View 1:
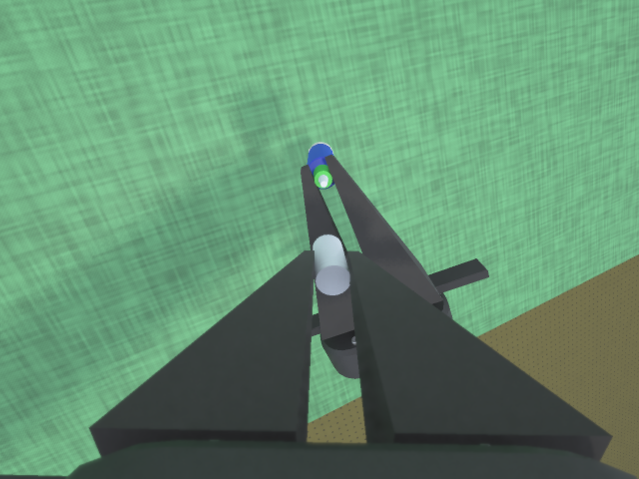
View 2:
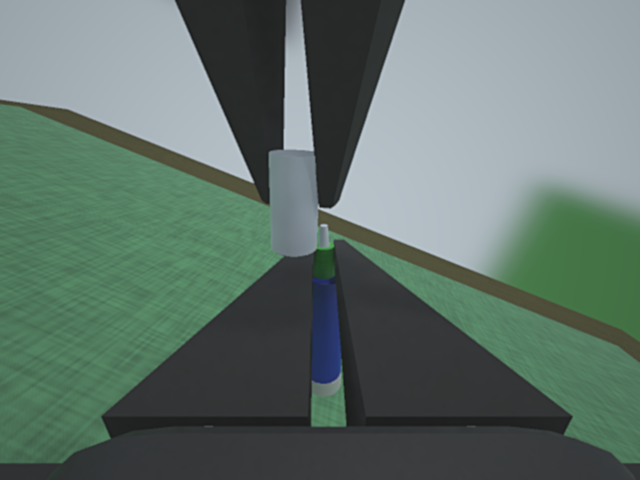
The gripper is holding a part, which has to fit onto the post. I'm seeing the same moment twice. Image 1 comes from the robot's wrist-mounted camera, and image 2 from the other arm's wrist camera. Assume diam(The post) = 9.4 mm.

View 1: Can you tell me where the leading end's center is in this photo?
[327, 247]

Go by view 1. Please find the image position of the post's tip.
[323, 184]

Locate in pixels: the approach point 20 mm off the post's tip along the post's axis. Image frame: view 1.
[325, 197]

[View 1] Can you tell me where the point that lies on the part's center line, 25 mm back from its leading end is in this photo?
[332, 275]

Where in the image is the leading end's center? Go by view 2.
[294, 247]

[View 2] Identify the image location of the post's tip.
[323, 225]

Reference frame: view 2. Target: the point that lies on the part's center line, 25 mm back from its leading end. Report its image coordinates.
[294, 166]

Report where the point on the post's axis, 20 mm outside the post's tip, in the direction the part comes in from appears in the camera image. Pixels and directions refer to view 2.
[324, 175]

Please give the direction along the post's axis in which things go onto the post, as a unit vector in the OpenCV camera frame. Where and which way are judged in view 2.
[0.00, 0.94, 0.34]

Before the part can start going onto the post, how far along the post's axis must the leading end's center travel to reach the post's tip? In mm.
3 mm

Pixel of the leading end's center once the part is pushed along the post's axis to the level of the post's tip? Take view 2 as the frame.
[294, 255]

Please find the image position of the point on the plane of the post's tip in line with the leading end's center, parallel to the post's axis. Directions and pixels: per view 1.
[327, 245]

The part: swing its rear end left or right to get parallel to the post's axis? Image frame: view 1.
Left

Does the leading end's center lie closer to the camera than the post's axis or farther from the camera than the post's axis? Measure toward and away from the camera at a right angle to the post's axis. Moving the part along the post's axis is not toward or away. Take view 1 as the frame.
Farther
